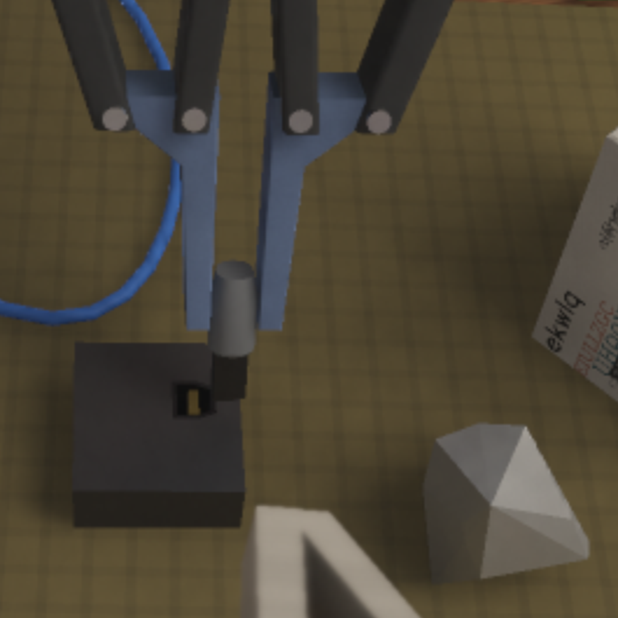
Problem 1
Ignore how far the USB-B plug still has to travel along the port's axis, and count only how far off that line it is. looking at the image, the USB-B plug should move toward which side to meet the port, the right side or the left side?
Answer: the left side
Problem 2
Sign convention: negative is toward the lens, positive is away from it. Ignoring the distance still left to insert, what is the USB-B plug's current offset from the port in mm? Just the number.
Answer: -2.4
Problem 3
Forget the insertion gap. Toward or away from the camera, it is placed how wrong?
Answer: Too much toward the camera
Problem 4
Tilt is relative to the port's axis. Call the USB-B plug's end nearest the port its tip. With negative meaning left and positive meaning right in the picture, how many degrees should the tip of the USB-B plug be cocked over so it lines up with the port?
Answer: -3°
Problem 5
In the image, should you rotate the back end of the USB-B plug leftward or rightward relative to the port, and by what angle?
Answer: Rightward, 3°
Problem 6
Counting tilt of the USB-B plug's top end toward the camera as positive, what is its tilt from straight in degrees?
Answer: -18°
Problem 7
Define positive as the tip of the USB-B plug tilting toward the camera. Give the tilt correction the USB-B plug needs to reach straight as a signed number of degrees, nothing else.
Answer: -18
